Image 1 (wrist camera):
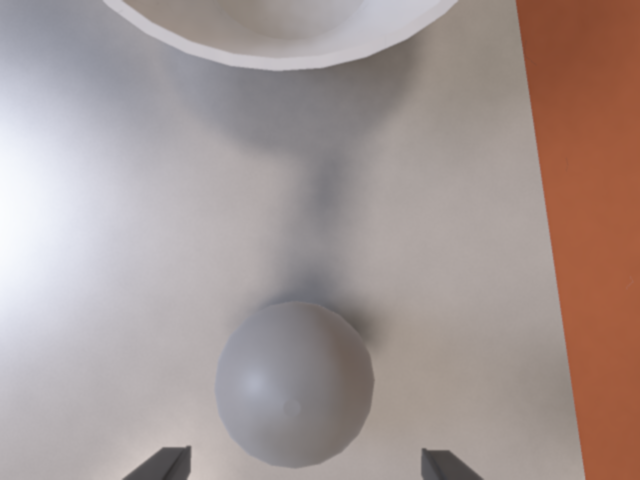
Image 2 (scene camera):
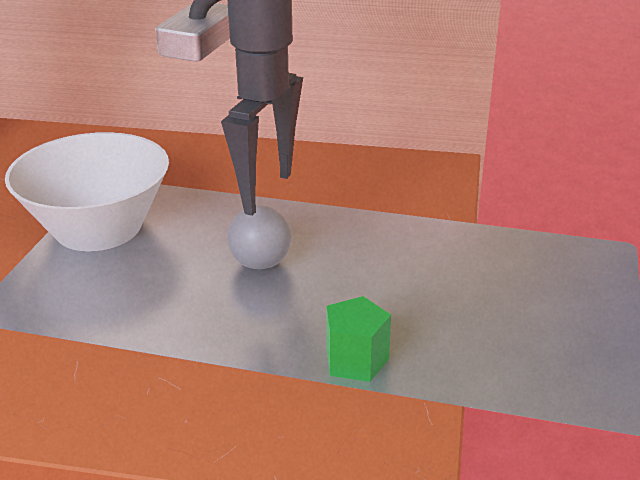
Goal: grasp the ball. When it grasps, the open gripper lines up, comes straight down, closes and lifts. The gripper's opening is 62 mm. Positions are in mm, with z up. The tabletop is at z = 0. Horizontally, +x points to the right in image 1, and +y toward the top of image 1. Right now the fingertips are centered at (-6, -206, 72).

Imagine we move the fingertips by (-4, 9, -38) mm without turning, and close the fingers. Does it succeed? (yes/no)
yes
